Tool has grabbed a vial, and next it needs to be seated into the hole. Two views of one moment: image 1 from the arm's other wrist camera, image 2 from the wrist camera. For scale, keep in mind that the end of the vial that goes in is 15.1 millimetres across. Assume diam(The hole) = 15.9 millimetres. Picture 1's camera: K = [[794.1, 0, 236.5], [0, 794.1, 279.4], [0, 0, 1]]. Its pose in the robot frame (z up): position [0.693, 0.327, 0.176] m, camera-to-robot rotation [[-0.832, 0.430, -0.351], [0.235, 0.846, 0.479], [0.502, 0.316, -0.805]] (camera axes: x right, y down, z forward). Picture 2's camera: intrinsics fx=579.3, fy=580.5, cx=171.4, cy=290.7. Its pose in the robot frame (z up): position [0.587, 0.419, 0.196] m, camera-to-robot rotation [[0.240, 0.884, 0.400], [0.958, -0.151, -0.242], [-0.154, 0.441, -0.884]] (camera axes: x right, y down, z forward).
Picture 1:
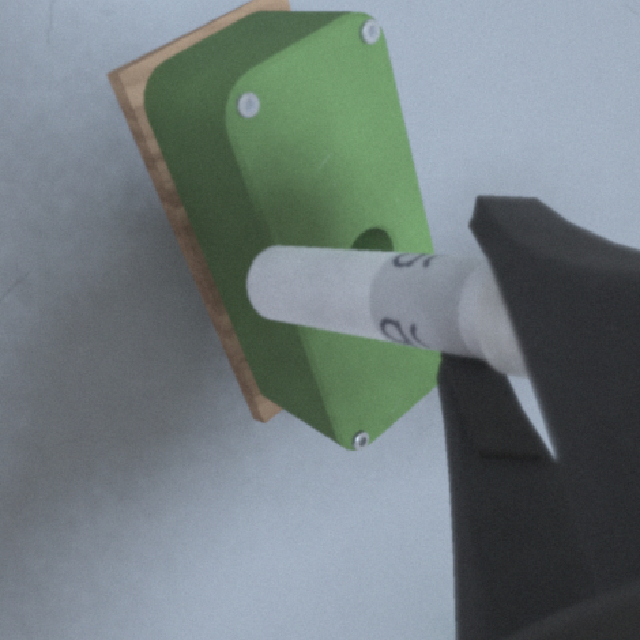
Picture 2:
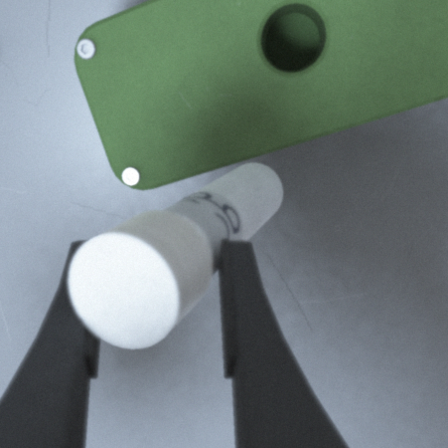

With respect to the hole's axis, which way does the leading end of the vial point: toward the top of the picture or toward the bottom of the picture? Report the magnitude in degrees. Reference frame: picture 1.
down, 10.3°
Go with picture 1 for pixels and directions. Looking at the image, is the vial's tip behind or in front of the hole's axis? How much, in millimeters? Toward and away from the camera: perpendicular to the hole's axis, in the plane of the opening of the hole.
in front, 35.0 mm
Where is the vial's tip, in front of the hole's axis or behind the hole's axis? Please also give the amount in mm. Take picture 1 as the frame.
in front, 35.0 mm
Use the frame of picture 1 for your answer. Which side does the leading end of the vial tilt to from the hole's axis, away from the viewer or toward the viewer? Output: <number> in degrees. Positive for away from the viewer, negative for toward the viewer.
+6.7
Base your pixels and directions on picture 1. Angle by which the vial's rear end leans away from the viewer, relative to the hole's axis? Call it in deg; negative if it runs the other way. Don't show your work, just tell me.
-6.7
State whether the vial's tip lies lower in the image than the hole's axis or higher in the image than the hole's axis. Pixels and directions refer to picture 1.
lower
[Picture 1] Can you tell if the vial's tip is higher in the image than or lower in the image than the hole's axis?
lower
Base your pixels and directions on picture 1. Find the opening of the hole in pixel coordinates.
(372, 261)
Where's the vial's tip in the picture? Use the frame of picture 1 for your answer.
(275, 282)
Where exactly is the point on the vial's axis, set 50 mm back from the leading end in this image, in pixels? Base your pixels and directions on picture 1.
(466, 305)
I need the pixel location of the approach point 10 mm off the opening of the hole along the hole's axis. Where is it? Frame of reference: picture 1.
(403, 272)
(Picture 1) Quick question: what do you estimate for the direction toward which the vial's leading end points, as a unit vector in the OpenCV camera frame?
[-0.54, -0.07, 0.84]
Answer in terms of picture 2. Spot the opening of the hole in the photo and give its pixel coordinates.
(293, 38)
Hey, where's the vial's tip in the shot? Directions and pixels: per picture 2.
(254, 191)
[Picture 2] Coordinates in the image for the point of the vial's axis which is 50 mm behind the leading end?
(182, 246)
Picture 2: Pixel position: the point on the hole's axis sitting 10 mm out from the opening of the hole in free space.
(293, 37)
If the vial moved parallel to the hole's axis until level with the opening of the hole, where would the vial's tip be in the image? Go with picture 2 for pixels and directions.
(256, 184)
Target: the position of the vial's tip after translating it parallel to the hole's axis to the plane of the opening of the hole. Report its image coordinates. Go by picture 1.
(248, 270)
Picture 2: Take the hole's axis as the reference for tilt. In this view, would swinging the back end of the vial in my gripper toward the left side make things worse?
Yes
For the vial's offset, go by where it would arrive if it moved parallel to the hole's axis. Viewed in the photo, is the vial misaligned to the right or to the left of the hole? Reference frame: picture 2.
Left
